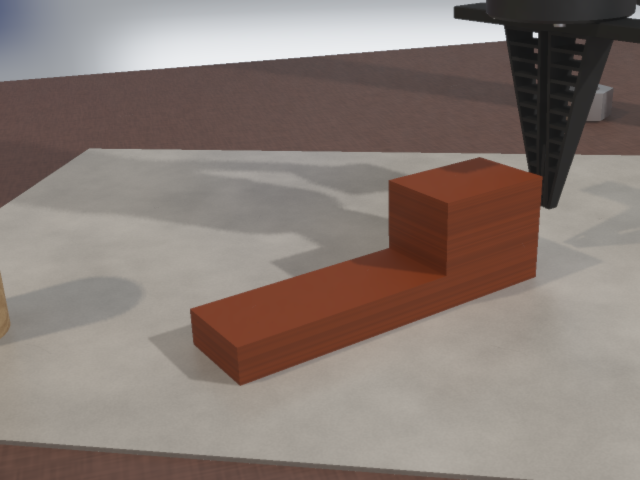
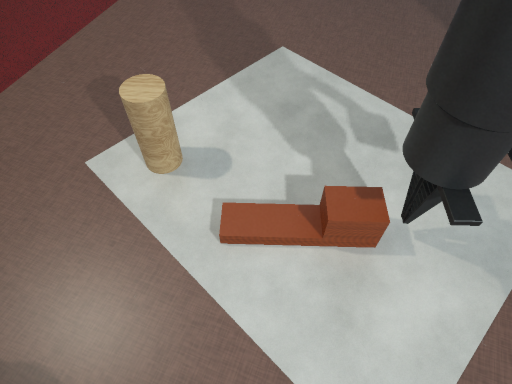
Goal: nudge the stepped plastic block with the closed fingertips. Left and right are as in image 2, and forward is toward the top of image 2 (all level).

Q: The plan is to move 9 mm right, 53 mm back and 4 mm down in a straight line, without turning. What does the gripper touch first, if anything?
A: Nothing
